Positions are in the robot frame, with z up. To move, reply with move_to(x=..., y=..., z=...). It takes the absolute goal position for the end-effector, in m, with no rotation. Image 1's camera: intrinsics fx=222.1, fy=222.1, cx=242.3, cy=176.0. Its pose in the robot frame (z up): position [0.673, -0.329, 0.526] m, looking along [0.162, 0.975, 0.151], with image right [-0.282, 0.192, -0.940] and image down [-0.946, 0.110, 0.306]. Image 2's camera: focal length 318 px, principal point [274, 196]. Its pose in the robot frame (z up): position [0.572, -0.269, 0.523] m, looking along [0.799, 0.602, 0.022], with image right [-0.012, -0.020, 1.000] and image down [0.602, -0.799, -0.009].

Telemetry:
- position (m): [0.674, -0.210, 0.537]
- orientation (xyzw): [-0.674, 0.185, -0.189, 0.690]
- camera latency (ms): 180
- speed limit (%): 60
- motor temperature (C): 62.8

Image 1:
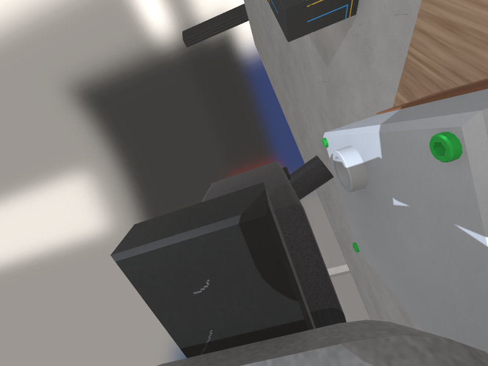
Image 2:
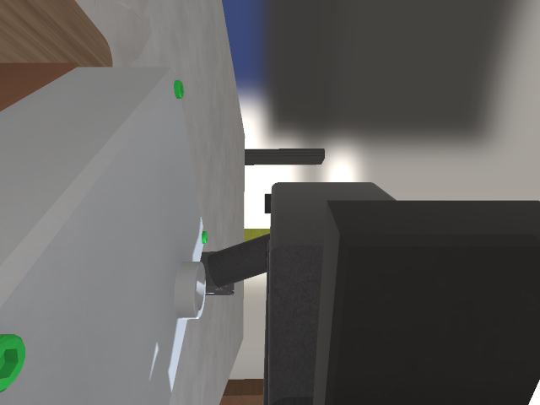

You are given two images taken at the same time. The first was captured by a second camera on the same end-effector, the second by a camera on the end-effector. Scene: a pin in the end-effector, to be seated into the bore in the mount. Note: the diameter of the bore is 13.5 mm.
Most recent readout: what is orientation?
[-0.674, 0.185, -0.189, 0.690]
